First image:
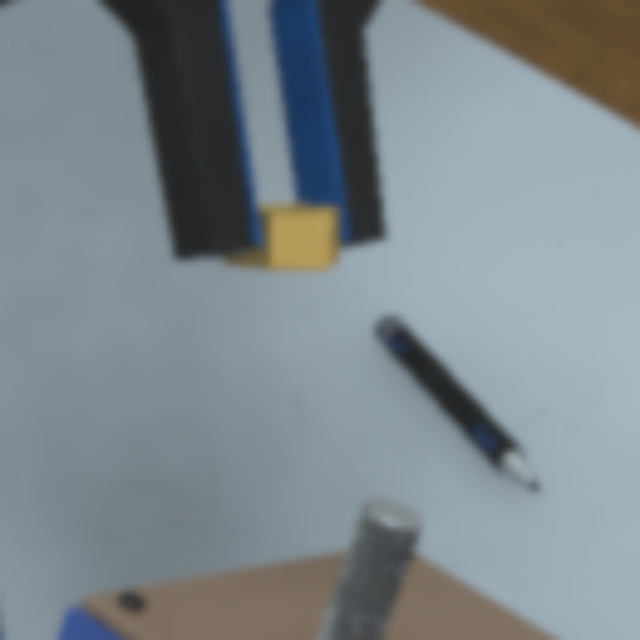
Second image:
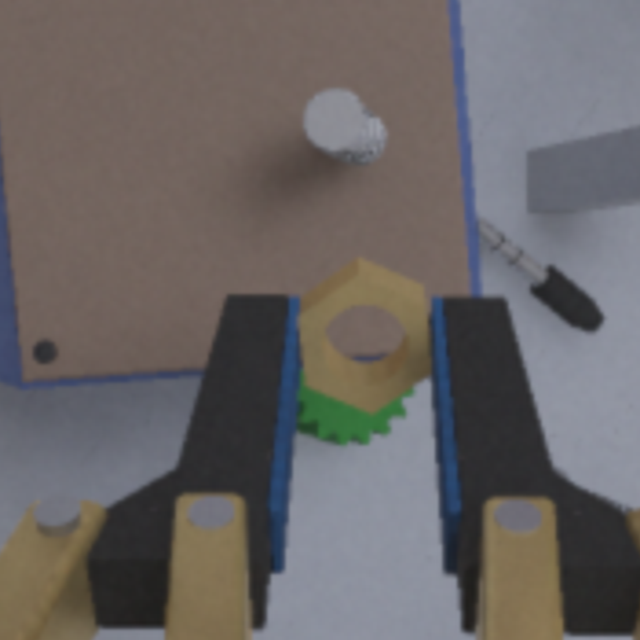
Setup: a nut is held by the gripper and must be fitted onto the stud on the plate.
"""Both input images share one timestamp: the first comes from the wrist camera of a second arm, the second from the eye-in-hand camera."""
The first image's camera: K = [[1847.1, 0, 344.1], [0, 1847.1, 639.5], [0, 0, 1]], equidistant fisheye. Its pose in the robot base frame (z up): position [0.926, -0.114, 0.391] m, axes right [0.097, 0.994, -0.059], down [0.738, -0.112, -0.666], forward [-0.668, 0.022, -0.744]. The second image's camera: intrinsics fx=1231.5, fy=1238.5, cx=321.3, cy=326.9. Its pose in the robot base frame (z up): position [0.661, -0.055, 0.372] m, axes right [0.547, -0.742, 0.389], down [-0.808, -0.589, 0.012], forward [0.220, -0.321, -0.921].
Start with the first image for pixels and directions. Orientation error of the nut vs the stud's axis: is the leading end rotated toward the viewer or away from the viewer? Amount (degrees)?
Toward, 5 degrees

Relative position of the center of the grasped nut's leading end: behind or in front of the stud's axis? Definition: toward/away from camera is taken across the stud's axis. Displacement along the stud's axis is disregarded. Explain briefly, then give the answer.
Leading end at (281, 264), stud at (394, 511)
Gap along the axis ≈ 27.6 mm
Pushed straight on, it lands at (229, 429)
Its miss has a component of 26.2 px away from the viewer
Scale that way ≈ 2.08 px/mm
Offset = 26.2 / 2.08 = 12.6 mm
=> Behind

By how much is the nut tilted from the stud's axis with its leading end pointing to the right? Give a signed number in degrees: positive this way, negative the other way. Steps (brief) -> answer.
Leading end at (281, 264)
10 mm back along its center line: (283, 198)
If it were straight, that would be at (301, 202)
The difference has a component of 18.4 px to the left
At about 6.67 px/mm, that's 18.4 / 6.67 = 2.8 mm
Its back end leans asin(2.8 / 10) = 16° that way, so its leading end points to the right
=> 16

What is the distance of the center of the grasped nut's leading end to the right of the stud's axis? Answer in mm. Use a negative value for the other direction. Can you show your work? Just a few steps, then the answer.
Leading end at (281, 264), stud at (394, 511)
Gap along the axis ≈ 27.6 mm
Pushed straight on, it lands at (229, 429)
Its miss has a component of 182.5 px to the left
Scale that way ≈ 6.58 px/mm
Offset = 182.5 / 6.58 = 27.7 mm
=> -27.7
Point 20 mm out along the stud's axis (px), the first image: (437, 389)
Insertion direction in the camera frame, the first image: [-0.30, 0.87, 0.39]
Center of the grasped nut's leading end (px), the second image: (365, 323)
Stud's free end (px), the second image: (334, 120)
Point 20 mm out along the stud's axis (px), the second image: (314, 105)
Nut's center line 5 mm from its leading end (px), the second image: (365, 336)
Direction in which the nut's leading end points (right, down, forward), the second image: [0.04, -0.33, 0.94]
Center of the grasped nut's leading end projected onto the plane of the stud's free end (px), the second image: (385, 313)
